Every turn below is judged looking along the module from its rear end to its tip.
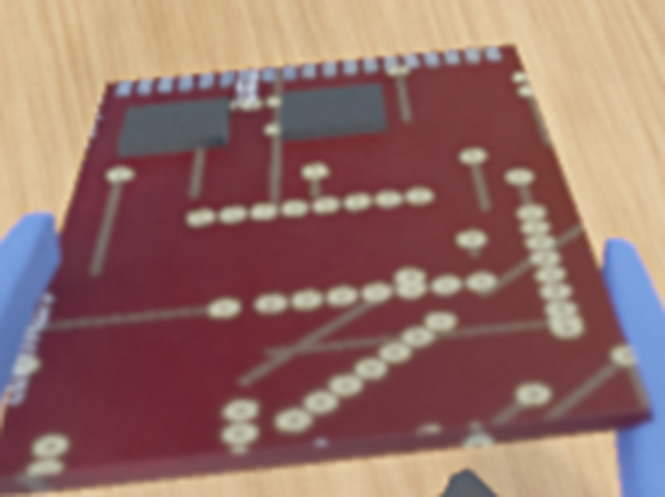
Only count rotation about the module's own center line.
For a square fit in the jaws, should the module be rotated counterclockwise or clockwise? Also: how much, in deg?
6 degrees clockwise
